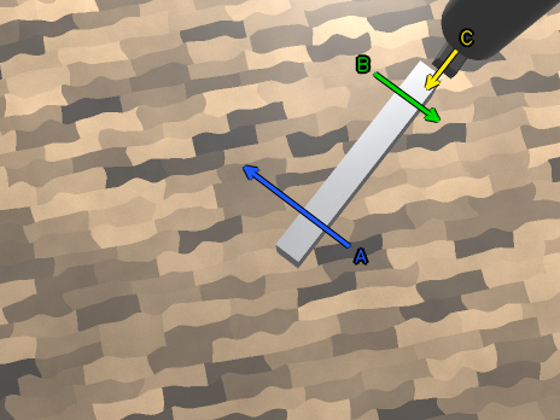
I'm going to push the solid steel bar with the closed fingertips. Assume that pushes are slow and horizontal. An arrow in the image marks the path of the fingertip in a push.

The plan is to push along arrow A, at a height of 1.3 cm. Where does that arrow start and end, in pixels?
From (348, 245) to (245, 168)

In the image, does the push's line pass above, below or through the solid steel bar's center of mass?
Below it

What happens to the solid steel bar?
It slides, and turns clockwise by about 45° (seen from above).
